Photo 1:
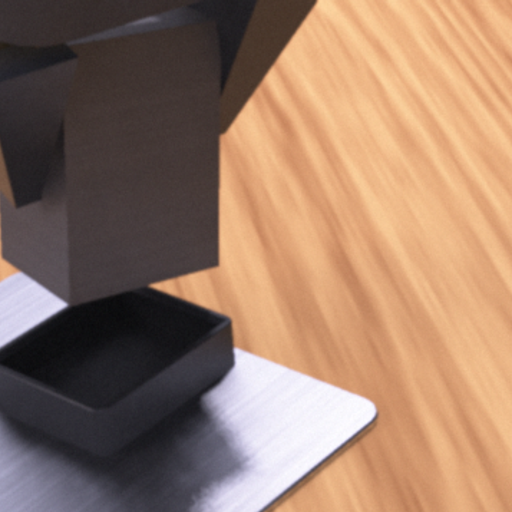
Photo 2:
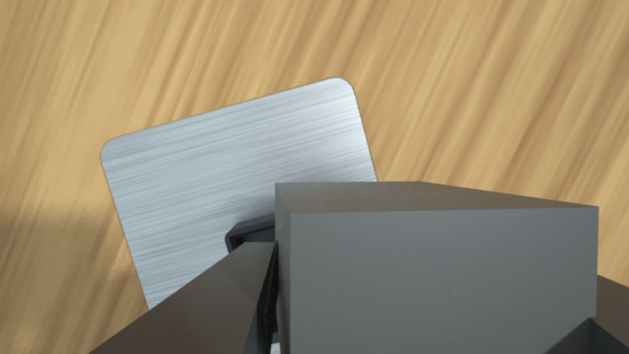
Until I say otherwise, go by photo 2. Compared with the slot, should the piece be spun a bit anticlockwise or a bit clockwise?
anticlockwise
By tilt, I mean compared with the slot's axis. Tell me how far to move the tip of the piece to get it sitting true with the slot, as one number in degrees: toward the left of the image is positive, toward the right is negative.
-8°
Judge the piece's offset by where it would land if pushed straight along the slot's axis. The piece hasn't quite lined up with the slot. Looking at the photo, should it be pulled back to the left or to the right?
It should be pulled back to the left.
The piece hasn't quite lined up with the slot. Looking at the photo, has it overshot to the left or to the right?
It has overshot to the right.
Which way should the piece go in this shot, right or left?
It should go left.
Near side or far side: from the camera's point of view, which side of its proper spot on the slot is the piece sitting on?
Near side
